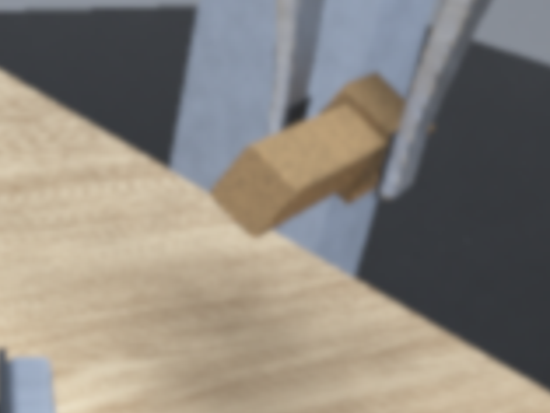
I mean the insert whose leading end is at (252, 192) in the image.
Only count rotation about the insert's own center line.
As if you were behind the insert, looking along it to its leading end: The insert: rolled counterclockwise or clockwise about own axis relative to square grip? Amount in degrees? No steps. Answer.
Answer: counterclockwise, 28°
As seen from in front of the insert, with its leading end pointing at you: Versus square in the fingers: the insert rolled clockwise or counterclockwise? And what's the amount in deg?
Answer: clockwise, 28°
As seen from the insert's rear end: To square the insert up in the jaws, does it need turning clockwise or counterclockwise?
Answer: clockwise
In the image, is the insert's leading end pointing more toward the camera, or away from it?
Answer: toward
